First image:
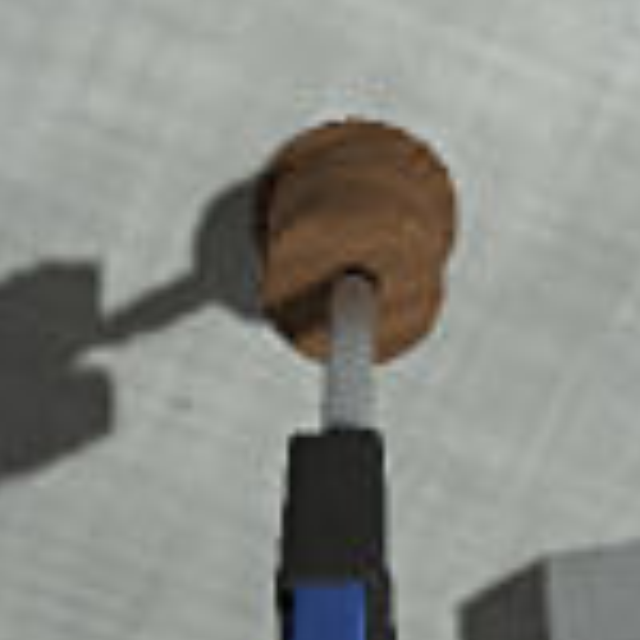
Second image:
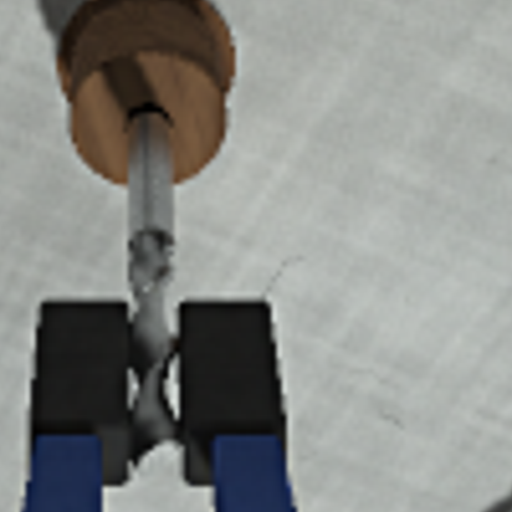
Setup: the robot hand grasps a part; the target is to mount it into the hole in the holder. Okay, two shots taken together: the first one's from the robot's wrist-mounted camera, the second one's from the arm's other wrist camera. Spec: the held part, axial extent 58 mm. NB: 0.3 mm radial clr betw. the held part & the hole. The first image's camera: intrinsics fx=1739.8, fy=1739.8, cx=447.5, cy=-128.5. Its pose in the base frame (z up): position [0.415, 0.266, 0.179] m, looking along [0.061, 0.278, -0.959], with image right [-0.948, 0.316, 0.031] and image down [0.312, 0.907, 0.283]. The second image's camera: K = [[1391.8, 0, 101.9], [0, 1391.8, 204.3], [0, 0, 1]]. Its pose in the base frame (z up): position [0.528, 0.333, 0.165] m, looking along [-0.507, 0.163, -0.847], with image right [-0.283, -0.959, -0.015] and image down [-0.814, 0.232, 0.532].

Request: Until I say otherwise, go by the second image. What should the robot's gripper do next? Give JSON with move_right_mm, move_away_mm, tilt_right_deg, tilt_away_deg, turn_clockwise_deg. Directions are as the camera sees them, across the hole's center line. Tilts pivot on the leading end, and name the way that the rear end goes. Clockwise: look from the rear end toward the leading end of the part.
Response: {"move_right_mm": -0.2, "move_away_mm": 0.0, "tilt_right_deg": 0, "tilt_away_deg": 0, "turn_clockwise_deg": 0}
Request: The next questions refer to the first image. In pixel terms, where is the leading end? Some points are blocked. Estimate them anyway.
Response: [352, 294]
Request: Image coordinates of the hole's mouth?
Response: [353, 289]
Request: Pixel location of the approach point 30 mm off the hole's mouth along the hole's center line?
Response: [345, 464]
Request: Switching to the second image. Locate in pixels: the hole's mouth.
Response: [147, 123]
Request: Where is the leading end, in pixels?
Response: [149, 128]
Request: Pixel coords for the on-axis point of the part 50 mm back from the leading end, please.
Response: [155, 397]
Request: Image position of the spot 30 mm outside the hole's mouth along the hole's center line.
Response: [151, 264]
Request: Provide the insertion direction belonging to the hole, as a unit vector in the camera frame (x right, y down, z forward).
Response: [0.02, -0.53, 0.85]
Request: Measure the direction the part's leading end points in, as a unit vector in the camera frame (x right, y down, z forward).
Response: [0.02, -0.53, 0.85]
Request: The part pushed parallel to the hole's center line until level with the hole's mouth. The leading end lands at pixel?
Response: [149, 123]
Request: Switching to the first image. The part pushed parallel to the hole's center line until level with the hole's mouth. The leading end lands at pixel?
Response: [352, 288]
